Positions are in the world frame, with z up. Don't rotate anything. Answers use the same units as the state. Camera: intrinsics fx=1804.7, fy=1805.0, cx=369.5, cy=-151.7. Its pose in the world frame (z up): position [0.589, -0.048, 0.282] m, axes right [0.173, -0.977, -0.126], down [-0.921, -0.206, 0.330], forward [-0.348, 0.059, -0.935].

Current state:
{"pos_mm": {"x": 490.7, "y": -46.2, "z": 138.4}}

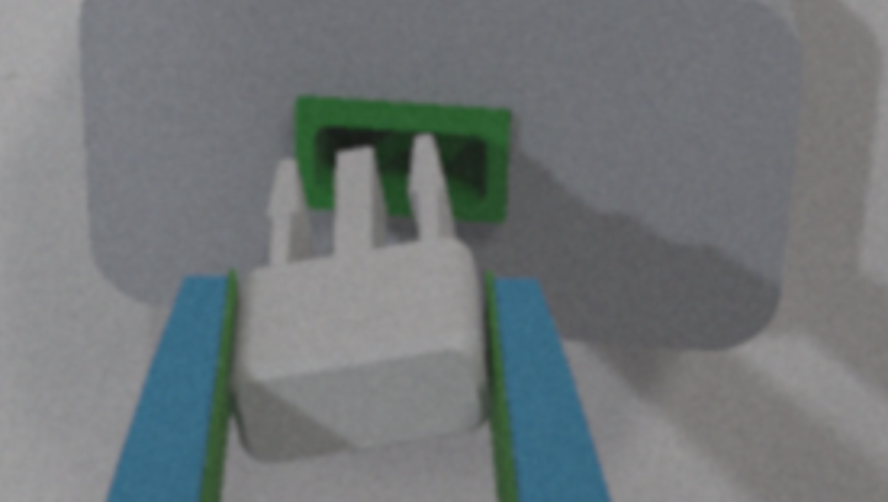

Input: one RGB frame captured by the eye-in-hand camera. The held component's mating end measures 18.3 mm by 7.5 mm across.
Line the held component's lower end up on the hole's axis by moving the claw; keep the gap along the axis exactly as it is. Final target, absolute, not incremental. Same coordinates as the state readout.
{"x": 487.4, "y": -49.8, "z": 138.4}
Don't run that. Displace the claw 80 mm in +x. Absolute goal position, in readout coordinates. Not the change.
{"x": 570.7, "y": -46.2, "z": 138.4}
